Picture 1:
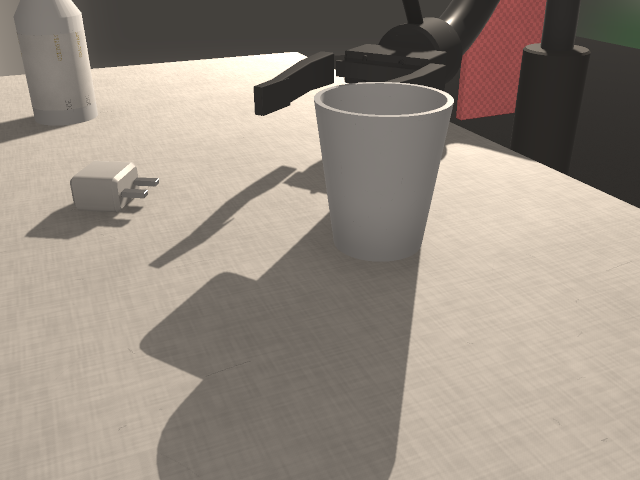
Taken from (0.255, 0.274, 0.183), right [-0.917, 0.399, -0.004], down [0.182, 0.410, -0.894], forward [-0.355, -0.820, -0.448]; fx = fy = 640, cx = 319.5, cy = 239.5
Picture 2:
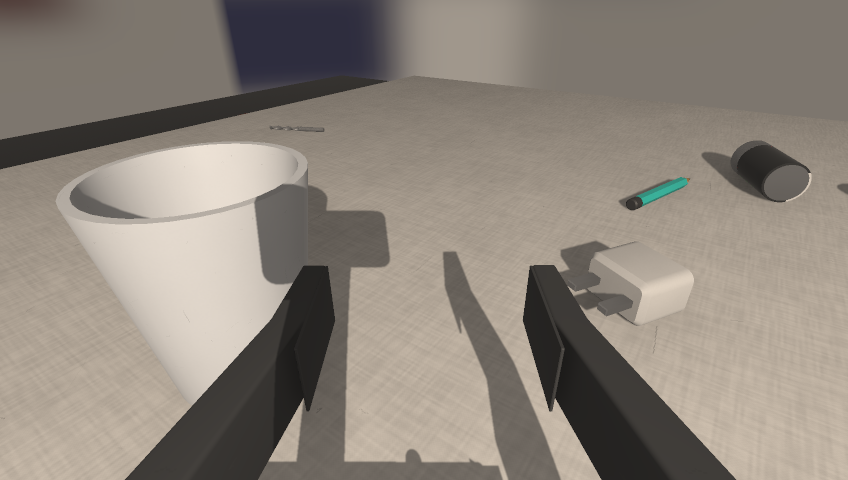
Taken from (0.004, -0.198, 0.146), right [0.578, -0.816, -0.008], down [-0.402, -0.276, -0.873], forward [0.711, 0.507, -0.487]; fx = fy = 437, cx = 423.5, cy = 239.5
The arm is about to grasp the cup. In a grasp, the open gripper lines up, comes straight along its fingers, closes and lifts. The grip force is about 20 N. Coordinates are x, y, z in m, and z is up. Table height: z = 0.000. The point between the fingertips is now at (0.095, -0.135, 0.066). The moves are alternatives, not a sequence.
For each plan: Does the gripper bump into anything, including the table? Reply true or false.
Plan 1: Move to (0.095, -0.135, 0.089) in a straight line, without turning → false
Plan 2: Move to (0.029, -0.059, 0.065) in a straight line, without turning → false
